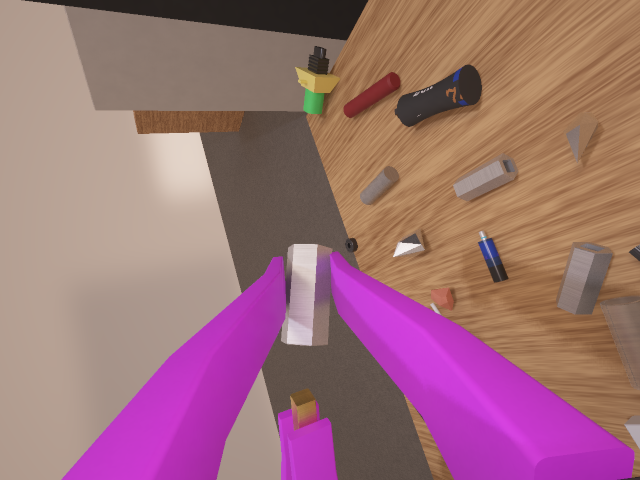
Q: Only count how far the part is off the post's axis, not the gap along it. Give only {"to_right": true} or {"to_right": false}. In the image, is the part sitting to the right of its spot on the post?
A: {"to_right": true}

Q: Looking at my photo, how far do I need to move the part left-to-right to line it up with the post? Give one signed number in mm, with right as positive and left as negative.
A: -2.9 mm

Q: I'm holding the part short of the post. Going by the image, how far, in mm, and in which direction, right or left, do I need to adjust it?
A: 2.9 mm, left

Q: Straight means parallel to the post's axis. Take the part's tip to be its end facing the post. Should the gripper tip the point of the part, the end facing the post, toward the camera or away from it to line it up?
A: Away from it

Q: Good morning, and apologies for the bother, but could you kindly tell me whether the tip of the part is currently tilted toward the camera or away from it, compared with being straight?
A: Toward

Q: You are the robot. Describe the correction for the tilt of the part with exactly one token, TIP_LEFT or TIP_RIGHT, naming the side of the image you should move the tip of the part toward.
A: TIP_RIGHT

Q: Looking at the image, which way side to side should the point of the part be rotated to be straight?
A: Right

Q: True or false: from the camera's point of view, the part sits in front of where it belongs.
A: True

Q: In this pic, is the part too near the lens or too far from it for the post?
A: Too near
